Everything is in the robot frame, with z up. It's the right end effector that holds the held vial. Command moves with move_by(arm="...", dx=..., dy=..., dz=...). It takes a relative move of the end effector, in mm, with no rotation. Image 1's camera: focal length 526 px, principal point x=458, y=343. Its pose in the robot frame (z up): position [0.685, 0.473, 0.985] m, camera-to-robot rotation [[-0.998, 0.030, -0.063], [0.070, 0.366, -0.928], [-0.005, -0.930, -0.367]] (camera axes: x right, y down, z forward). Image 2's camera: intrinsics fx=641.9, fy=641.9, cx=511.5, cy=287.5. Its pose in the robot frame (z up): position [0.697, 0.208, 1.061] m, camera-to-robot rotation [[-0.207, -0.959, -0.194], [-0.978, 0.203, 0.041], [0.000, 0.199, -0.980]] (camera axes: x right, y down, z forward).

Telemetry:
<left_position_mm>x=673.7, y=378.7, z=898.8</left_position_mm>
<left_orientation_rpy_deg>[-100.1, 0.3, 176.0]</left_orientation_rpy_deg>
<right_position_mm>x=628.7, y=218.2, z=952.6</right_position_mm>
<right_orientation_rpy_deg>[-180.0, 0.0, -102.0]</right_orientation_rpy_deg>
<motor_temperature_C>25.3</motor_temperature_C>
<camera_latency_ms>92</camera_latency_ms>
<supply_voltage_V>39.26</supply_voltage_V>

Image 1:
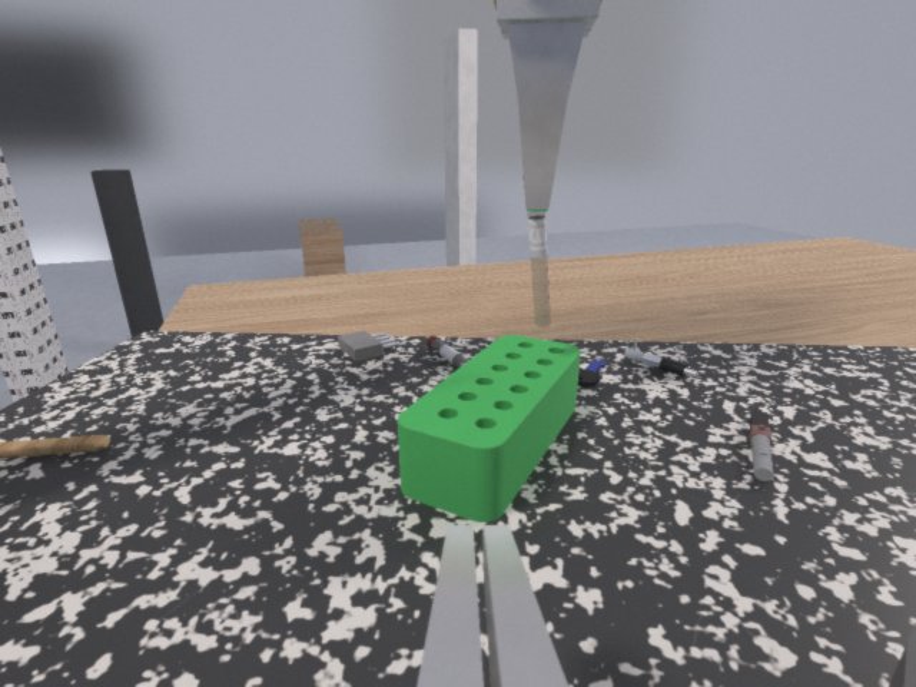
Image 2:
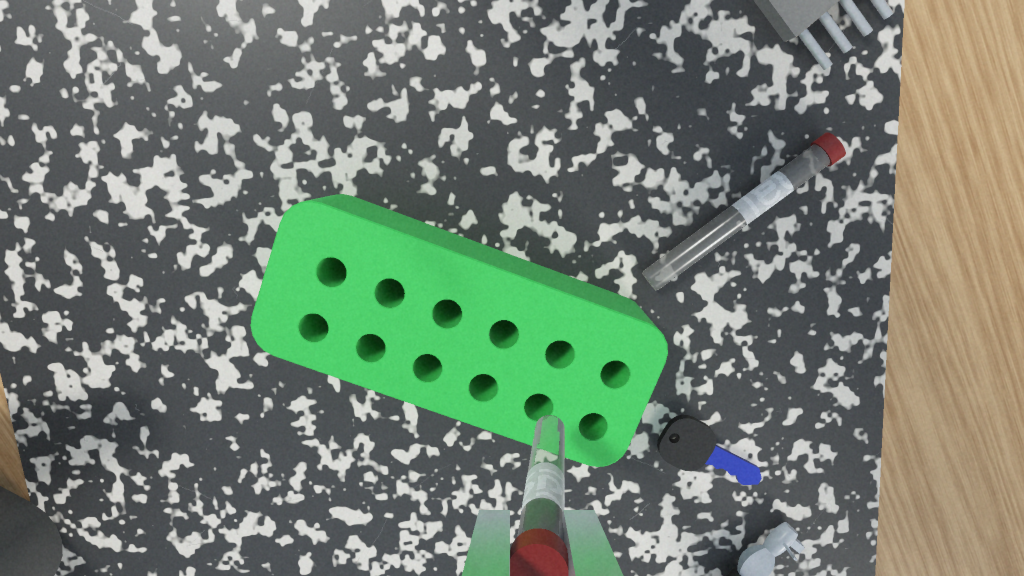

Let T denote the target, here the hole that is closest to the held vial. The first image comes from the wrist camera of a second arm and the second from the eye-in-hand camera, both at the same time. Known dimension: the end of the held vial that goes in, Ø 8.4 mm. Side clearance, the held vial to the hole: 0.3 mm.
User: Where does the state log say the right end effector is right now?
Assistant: x=628.7, y=218.2, z=952.6
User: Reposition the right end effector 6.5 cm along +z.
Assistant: move_by(arm="right", dx=0.0, dy=0.0, dz=65.0)
